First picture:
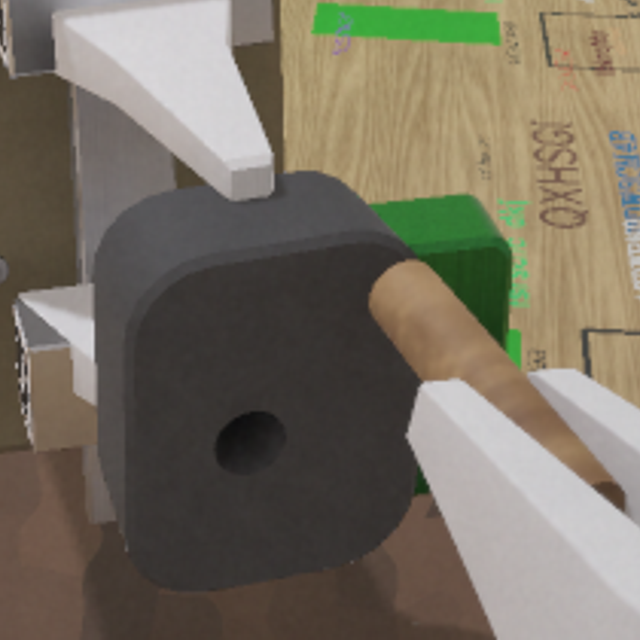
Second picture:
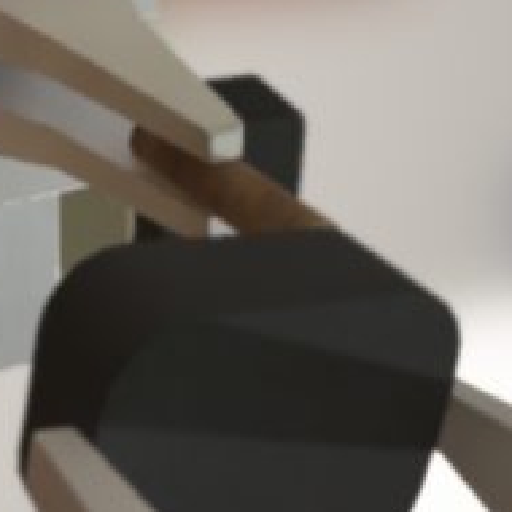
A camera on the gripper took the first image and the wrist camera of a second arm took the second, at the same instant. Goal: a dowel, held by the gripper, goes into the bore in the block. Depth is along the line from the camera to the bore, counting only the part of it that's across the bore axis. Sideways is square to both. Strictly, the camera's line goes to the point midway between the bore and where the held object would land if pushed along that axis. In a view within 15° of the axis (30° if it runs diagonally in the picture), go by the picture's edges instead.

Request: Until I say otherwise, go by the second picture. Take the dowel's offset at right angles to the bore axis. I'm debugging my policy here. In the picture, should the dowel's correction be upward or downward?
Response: Downward

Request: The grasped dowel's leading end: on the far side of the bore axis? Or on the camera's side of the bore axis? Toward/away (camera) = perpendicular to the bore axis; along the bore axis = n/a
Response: far side

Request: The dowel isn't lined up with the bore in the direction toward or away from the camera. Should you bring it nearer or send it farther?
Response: Nearer

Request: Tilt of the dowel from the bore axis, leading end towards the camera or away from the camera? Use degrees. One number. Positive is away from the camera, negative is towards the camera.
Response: 6

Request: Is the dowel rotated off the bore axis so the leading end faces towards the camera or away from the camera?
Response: away

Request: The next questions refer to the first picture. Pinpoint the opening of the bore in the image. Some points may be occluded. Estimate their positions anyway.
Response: [250, 443]

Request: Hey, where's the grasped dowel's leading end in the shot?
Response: [403, 293]

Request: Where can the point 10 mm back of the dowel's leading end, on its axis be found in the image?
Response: [449, 350]

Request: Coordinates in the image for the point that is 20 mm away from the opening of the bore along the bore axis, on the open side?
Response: [312, 563]

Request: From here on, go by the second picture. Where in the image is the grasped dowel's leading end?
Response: [316, 250]

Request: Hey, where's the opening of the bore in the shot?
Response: [183, 398]

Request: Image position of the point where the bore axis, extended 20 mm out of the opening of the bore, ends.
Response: [108, 313]

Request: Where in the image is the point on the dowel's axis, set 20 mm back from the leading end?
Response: [214, 179]

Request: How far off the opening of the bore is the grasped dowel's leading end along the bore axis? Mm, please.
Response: 2.3 mm

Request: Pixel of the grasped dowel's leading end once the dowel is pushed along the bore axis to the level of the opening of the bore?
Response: [328, 259]

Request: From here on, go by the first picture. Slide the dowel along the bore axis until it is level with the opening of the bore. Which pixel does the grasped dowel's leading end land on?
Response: [393, 283]

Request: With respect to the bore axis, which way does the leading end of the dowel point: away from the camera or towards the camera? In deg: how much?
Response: 6 deg towards

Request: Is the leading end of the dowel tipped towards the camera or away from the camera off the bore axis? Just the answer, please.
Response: towards
